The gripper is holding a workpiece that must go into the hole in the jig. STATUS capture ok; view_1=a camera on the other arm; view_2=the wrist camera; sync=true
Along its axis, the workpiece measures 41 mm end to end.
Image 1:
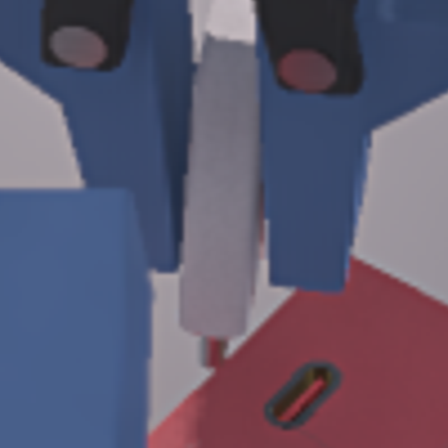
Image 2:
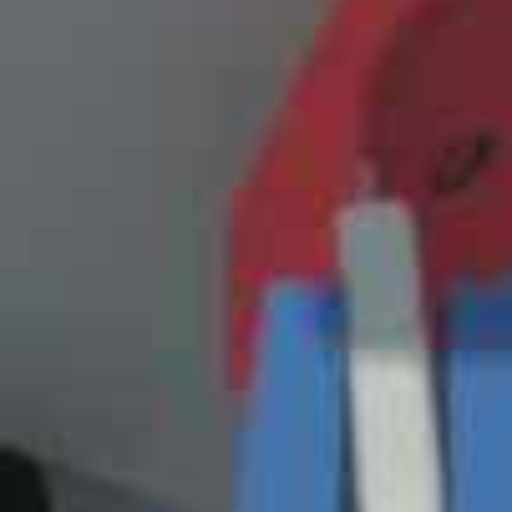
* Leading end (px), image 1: [215, 341]
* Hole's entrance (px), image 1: [303, 394]
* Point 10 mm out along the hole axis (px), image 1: [310, 322]
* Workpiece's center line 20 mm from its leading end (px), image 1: [228, 185]
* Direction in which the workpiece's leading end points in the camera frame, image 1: [-0.11, 0.71, 0.69]
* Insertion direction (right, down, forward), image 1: [-0.09, 0.70, 0.70]
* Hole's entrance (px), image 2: [461, 165]
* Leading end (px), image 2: [372, 186]
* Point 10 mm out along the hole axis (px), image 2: [472, 247]
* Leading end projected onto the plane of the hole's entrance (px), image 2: [369, 159]
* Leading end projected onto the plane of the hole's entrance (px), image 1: [214, 365]

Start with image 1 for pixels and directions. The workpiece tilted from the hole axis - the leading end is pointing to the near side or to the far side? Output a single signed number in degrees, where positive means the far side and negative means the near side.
-0.8

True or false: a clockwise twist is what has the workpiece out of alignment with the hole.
False

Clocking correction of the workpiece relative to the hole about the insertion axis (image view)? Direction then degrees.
CW 27.5 deg

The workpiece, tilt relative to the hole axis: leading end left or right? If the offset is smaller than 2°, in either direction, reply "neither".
neither

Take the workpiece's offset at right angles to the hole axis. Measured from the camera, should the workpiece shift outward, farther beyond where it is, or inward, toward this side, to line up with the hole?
Inward
